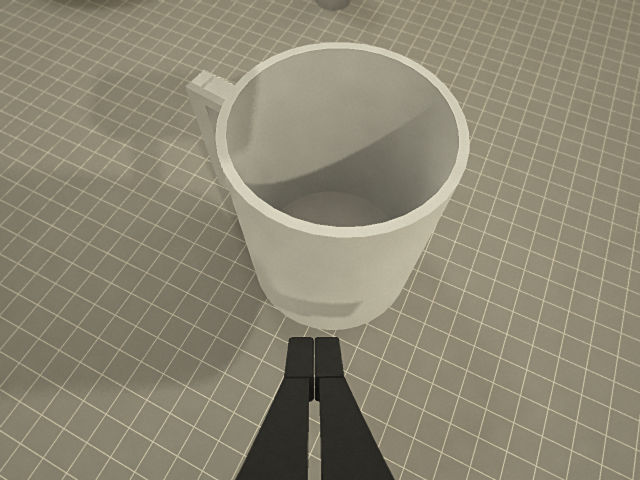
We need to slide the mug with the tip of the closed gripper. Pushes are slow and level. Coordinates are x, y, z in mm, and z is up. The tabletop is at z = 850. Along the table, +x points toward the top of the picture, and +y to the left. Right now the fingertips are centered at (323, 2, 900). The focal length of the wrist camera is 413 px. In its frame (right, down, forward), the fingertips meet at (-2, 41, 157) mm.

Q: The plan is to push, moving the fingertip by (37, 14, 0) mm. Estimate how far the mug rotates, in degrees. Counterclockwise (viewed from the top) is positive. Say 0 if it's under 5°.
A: -10

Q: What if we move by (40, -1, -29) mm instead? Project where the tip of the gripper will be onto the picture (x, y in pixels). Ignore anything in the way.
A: (317, 278)

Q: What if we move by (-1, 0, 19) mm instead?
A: (313, 338)
